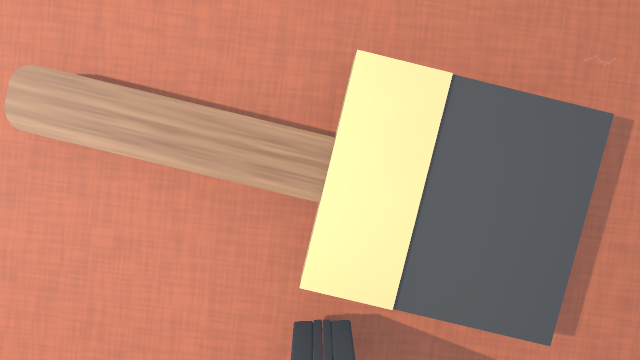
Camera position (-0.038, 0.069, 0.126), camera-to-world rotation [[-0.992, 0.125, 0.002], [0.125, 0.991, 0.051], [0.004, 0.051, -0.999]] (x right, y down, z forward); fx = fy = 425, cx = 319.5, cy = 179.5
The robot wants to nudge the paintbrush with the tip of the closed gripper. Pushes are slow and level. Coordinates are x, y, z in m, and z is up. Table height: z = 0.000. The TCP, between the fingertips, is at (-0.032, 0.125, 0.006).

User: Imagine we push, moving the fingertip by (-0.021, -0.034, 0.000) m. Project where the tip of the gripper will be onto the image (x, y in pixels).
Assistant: (382, 225)

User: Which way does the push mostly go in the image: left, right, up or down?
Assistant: up

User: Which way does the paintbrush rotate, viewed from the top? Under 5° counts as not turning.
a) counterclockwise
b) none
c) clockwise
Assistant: a

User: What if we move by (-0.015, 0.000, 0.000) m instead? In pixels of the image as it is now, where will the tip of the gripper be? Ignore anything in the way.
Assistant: (372, 344)
